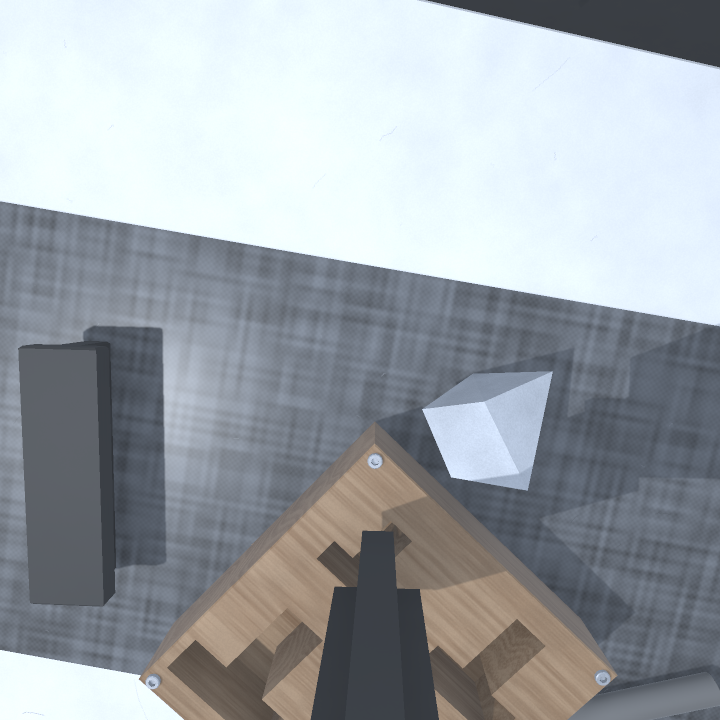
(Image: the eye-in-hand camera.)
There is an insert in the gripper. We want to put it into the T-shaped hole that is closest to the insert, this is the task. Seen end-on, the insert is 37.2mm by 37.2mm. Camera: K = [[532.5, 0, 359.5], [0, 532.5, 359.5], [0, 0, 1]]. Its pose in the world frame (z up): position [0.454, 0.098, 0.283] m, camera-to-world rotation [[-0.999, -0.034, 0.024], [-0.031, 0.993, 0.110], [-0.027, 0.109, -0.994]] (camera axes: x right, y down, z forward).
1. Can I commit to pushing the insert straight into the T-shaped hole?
No. Swing the insert's back end 3 degrees farther from the camera, pivoting on its tip. Roll it 43 degrees clockwise, as seen from its back end. Move the insert 0.0018 m left and 0.0015 m farther from the camera. Then push it straight in.
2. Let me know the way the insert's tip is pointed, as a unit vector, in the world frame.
[-0.01, 0.05, -1.00]
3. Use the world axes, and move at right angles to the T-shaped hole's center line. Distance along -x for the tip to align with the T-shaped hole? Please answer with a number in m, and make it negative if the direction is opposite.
-0.0018
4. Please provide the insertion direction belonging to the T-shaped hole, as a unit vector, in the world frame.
[0.00, 0.00, -1.00]
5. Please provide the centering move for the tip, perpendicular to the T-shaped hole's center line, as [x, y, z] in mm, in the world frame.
[1.8, 1.6, 0.0]
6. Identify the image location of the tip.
[377, 571]
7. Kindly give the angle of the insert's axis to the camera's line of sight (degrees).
25
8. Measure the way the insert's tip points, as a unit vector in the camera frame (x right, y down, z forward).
[0.04, -0.06, 1.00]
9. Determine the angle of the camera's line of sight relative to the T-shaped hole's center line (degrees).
27
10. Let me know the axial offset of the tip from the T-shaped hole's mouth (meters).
0.0150
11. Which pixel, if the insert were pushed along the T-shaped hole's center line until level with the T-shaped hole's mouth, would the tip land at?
[377, 555]
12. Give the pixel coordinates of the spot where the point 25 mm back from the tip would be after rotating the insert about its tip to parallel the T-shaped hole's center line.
[377, 603]
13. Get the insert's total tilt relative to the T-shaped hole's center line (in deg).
3
